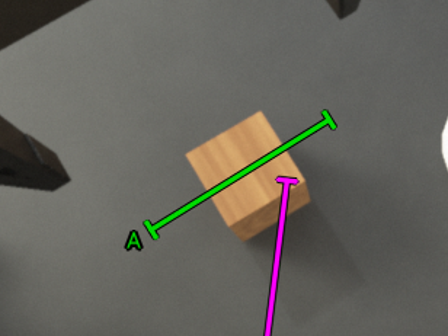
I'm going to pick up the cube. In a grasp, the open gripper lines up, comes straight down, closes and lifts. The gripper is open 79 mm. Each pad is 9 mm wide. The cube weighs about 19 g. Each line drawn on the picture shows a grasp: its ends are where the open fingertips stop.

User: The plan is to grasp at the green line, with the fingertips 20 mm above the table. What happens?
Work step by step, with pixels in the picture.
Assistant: Open fingertips: [151, 229] and [329, 119]
Way in: clear.
The fingers overlap it by 12 mm from their tips.
Width at the pads: 31 mm
Once gripped, the pads press on it head-on.
Weight: about 19 g
Center of mass: [251, 179], 3 mm horizontally from the middle of where it's gripped
The pads can hold that.
Answer: It's held firmly, and lifts cleanly.
